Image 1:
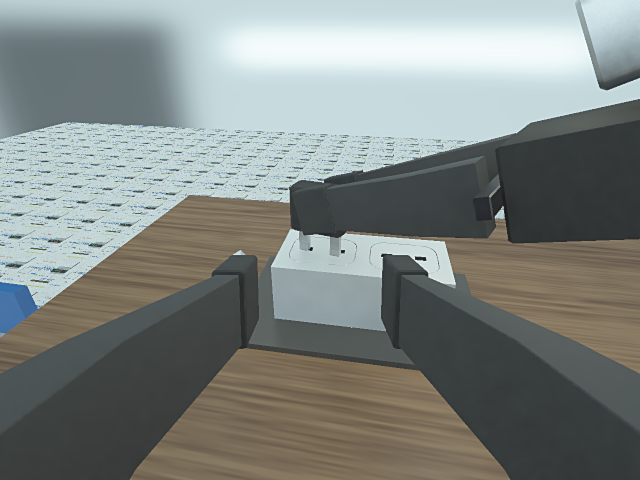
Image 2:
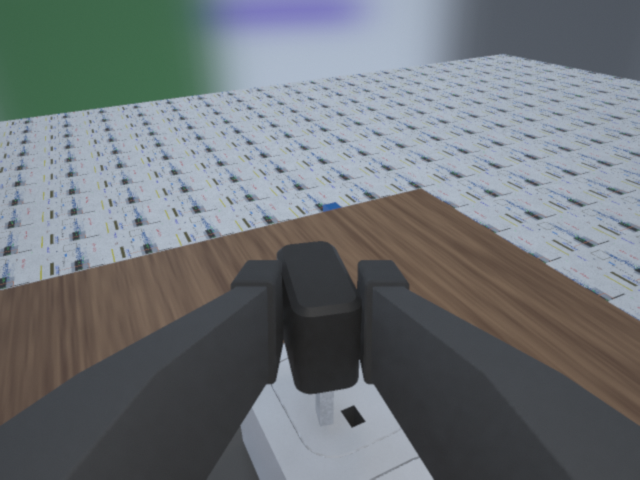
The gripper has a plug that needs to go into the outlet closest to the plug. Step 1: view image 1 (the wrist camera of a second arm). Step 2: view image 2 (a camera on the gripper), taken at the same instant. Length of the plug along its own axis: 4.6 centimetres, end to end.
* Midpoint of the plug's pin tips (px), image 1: [319, 252]
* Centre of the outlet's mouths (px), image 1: [323, 250]
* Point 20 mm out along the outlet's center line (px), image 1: [323, 223]
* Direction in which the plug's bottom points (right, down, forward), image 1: [0.00, 0.90, 0.44]
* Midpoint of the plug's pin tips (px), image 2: [316, 391]
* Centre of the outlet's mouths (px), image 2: [336, 392]
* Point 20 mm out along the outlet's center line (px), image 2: [335, 345]
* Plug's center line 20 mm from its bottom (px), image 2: [316, 343]
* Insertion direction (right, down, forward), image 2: [0.03, 0.86, 0.50]
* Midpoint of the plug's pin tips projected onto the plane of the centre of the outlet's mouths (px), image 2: [316, 396]
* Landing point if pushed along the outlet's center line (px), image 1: [319, 254]
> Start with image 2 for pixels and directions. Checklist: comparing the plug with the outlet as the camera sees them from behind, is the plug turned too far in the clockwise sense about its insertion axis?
Yes
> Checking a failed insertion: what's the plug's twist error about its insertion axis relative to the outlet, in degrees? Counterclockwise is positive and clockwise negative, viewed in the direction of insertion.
-14°
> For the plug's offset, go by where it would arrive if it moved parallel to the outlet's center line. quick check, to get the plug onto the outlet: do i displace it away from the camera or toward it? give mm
away from the camera, 1.4 mm
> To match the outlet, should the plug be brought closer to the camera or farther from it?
Farther
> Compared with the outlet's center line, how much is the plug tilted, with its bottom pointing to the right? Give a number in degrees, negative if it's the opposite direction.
-2
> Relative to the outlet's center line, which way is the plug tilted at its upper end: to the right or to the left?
Right
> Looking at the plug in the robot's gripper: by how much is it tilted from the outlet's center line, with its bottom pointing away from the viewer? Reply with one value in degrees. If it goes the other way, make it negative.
-2
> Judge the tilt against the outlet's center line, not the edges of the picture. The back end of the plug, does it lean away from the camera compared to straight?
Yes
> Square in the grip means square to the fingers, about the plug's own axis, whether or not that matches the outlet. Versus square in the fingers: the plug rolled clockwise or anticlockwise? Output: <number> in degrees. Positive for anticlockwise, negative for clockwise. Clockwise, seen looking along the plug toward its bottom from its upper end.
13
